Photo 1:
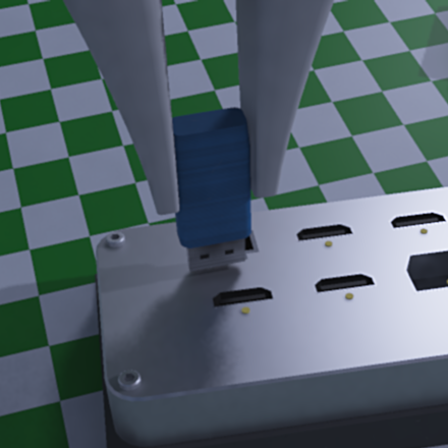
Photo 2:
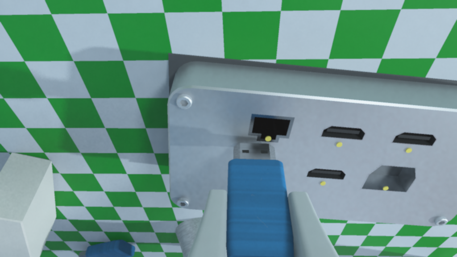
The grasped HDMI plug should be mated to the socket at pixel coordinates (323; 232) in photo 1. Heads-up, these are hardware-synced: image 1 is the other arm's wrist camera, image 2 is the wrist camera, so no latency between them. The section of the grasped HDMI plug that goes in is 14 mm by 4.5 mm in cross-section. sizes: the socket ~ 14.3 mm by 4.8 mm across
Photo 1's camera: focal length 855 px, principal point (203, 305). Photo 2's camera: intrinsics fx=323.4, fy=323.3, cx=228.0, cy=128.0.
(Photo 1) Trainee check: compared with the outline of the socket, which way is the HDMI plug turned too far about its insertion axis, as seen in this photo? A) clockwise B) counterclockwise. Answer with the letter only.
B
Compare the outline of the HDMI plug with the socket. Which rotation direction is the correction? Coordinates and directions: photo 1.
Clockwise
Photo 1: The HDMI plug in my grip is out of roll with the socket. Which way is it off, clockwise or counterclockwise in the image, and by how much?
Counterclockwise, by 4°.
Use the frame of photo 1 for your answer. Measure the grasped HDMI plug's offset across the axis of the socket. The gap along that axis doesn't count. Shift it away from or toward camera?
Away
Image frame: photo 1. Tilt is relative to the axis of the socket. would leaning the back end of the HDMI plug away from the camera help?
yes
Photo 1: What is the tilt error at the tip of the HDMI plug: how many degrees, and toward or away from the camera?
3° away from the camera
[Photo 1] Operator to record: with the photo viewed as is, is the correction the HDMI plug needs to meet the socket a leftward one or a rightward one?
Rightward
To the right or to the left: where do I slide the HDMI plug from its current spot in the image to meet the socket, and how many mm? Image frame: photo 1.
To the right, 27.4 mm
